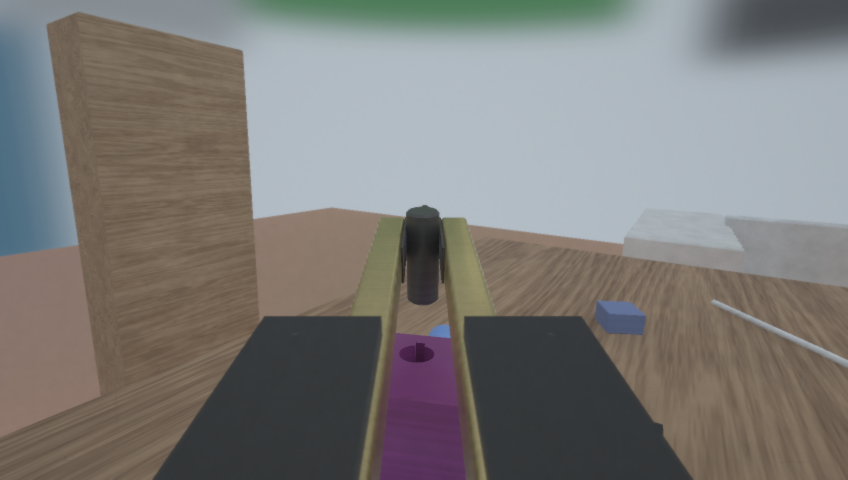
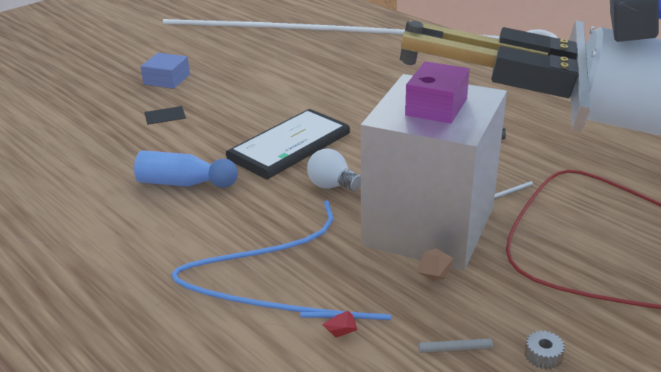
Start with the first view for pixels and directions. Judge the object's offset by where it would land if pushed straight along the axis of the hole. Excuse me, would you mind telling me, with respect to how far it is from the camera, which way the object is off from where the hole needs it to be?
Too far from the camera
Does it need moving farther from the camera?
No.
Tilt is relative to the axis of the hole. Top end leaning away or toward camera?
toward
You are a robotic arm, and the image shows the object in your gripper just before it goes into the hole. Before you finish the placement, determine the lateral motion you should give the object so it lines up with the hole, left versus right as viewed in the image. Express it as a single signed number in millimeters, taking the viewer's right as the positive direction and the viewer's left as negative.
-1.4 mm
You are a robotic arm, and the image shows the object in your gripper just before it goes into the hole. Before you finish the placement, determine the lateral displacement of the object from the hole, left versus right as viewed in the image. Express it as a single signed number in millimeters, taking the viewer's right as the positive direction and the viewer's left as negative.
+1.4 mm
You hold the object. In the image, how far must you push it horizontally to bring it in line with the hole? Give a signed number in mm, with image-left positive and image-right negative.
+1.4 mm
